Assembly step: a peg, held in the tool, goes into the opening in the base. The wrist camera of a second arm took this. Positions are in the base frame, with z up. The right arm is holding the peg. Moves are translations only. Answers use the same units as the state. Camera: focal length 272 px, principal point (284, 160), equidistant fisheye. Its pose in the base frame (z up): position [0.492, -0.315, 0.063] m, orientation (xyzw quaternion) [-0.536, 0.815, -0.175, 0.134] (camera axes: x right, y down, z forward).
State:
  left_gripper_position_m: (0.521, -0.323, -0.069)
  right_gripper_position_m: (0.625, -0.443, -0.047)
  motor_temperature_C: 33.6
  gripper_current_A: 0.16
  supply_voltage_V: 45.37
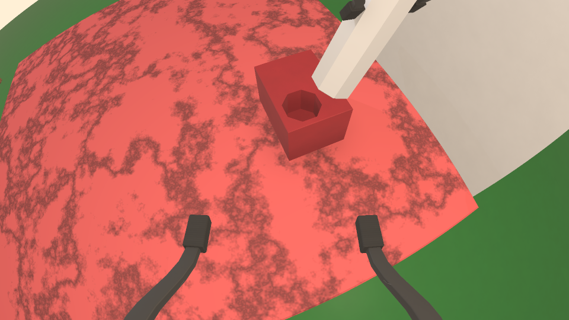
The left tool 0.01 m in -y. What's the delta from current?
(0.000, -0.010, 0.000)
